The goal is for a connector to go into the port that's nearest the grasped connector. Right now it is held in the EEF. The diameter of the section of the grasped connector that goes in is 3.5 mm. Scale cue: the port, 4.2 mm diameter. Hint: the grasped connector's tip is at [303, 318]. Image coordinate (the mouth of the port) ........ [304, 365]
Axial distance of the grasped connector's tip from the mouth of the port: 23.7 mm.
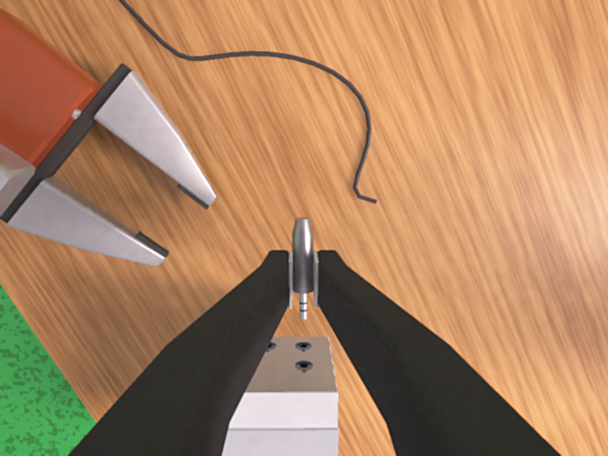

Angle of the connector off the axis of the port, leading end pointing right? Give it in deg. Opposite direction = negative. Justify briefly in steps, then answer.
Leading end at [303, 318]
30 mm back along its center line: [302, 255]
If it were straight, that would be at [303, 255]
The difference has a component of 0.5 px left
At about 2.26 px/mm, that's 0.5 / 2.26 = 0.2 mm
Its back end leans asin(0.2 / 30) = 0° that way
Final answer: 0
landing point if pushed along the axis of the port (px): [303, 365]
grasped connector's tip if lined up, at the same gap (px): [304, 318]
